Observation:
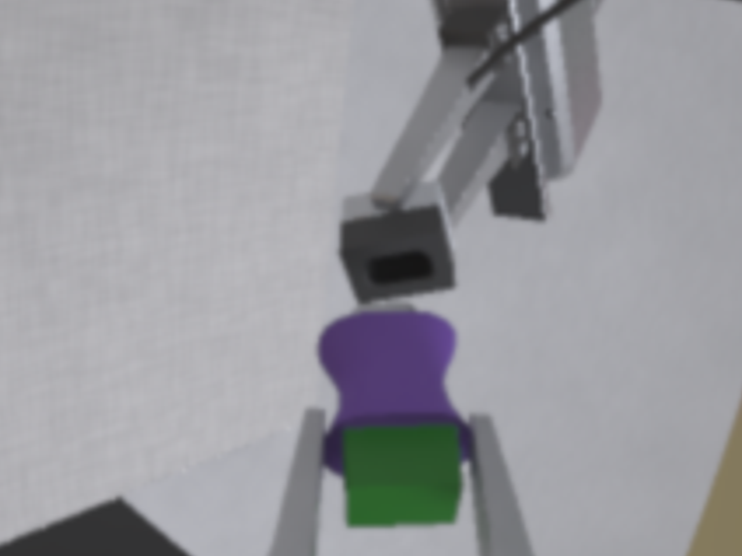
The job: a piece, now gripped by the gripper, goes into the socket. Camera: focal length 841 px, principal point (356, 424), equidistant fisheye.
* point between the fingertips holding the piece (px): (397, 423)
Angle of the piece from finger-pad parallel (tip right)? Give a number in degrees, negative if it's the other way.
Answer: -5
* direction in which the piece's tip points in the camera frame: [-0.06, -0.80, 0.60]
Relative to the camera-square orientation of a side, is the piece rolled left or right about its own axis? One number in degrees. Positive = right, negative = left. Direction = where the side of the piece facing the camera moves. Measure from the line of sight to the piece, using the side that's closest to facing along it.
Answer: +7
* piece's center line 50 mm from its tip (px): (401, 482)
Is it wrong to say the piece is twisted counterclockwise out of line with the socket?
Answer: Yes
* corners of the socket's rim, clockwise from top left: (361, 261), (426, 250), (434, 278), (371, 289)
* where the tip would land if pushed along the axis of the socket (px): (383, 262)
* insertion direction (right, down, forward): [0.02, -0.80, 0.60]
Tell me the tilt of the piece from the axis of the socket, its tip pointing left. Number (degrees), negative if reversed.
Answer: +5
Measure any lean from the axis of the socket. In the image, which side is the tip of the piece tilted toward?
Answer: Left
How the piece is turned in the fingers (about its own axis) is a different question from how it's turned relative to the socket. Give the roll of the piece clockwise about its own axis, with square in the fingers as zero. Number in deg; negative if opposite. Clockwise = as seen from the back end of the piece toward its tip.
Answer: 0
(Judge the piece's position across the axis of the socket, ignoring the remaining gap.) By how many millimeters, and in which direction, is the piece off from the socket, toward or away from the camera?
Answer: 3 mm toward the camera
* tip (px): (383, 316)
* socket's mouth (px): (398, 270)
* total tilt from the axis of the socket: 5°
